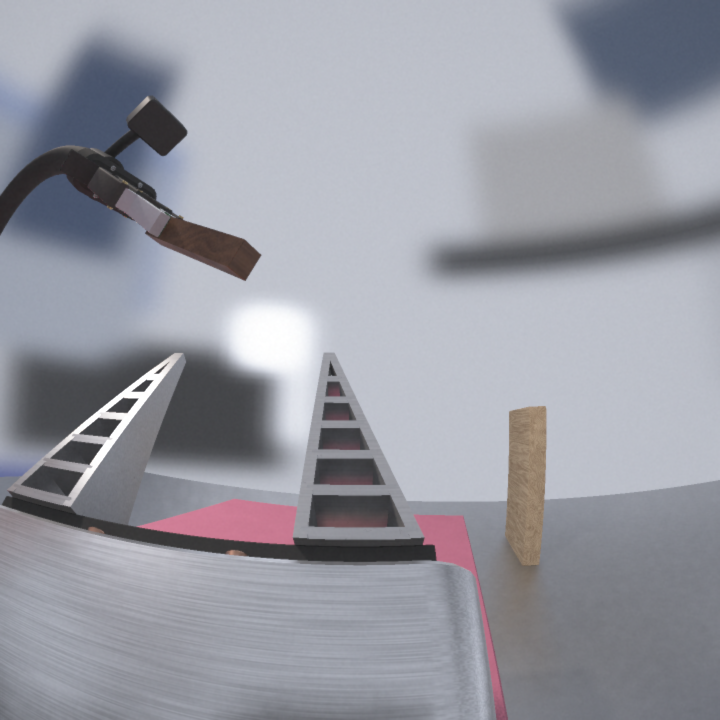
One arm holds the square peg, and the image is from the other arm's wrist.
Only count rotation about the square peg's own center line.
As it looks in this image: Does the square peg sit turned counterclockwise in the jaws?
No
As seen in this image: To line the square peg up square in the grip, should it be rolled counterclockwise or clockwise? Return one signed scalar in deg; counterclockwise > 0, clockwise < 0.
6
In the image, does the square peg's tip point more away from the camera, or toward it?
Toward
